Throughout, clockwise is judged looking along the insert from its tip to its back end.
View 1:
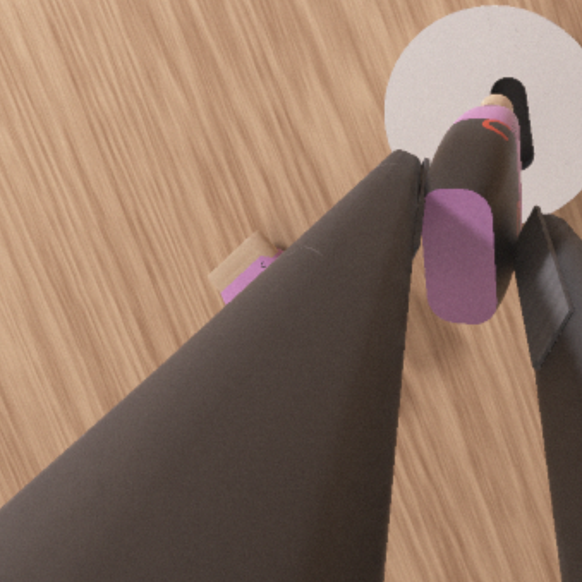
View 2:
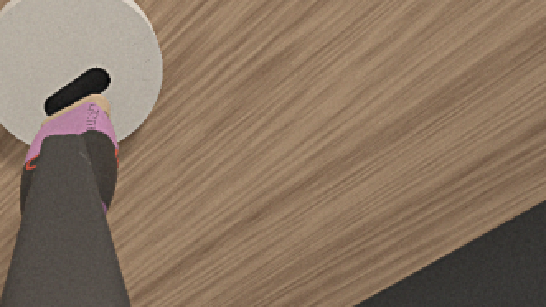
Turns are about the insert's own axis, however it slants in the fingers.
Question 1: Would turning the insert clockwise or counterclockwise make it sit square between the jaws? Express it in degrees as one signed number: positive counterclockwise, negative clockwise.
29
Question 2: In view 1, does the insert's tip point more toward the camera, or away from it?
Away
